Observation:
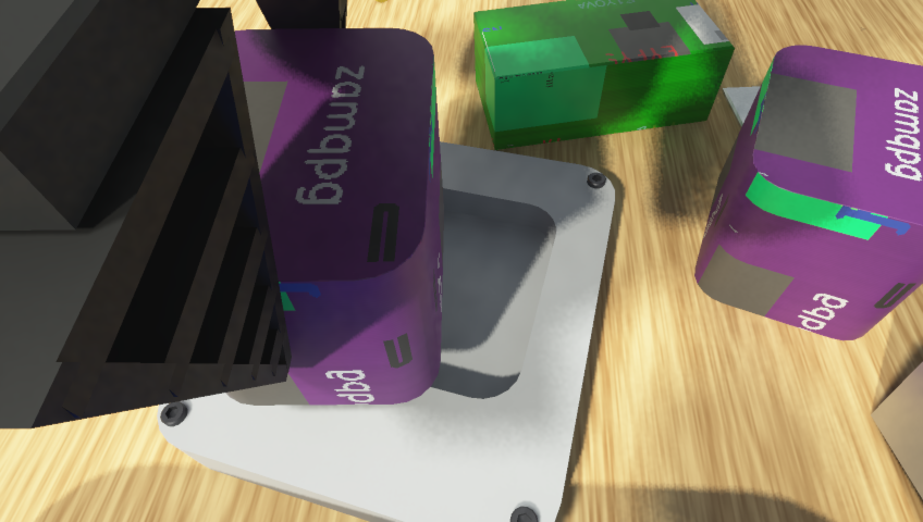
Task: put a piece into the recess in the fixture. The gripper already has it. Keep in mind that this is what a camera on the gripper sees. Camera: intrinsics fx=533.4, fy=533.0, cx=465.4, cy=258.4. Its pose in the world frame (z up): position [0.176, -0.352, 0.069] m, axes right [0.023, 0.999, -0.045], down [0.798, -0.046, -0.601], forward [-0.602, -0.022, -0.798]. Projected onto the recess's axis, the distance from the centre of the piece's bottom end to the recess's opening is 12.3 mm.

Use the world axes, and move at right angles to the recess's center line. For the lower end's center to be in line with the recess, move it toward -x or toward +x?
-x
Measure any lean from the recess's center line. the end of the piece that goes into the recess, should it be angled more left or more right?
right
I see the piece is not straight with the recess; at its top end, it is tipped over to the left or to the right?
It is tipped to the right.
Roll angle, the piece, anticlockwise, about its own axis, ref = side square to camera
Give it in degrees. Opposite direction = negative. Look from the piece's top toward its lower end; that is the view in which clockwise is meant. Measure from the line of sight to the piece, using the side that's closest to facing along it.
-23.0
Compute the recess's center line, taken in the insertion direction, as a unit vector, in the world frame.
[0.00, 0.00, -1.00]
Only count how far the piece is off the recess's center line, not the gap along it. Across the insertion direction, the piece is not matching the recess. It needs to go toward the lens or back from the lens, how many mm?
Back from the lens, 3 mm.
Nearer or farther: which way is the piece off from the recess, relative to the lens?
Nearer
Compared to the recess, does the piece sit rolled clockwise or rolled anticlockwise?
Anticlockwise
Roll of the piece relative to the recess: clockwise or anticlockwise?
Anticlockwise
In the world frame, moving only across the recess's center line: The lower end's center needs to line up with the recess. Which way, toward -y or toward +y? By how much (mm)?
+y, 21 mm
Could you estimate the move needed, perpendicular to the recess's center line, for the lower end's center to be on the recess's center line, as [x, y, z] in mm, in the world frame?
[-8.2, 21.2, 0.0]
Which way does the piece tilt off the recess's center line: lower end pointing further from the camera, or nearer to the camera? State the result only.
Further
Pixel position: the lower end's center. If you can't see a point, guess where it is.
(343, 280)
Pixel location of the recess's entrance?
(451, 277)
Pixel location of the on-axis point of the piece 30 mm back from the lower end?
(306, 174)
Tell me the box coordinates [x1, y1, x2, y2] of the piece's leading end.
[208, 185, 444, 406]
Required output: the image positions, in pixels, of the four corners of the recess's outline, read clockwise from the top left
(407, 181), (562, 210), (511, 408), (319, 357)
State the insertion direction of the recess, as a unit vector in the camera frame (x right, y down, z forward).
[0.04, 0.60, 0.80]
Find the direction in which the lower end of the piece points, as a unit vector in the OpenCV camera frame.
[0.01, 0.59, 0.81]
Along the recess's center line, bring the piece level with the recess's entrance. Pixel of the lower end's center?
(356, 311)
